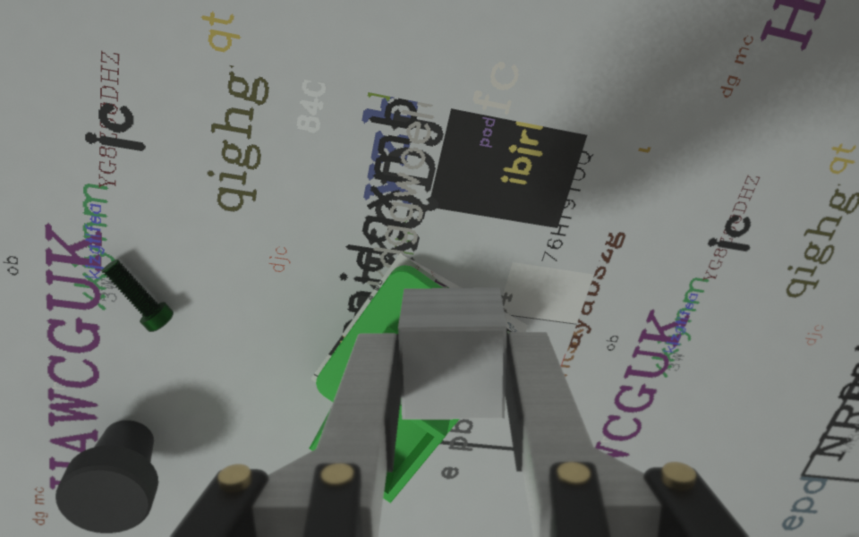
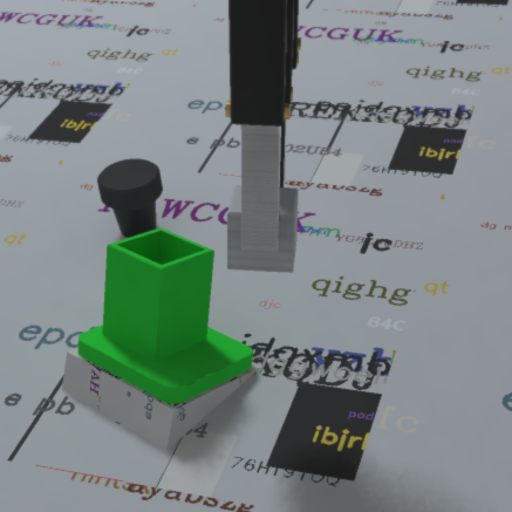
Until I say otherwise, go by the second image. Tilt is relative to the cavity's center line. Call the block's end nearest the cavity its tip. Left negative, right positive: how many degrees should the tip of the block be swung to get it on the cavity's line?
-5°

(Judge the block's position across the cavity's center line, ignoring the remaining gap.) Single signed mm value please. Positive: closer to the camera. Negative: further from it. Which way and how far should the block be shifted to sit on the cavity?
-25

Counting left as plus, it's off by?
-36 mm

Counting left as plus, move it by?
36 mm

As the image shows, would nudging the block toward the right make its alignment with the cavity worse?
Yes

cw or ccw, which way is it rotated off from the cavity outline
ccw

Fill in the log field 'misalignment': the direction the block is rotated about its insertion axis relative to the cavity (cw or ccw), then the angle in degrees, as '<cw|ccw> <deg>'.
ccw 35

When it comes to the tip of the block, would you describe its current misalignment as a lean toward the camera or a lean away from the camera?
Away
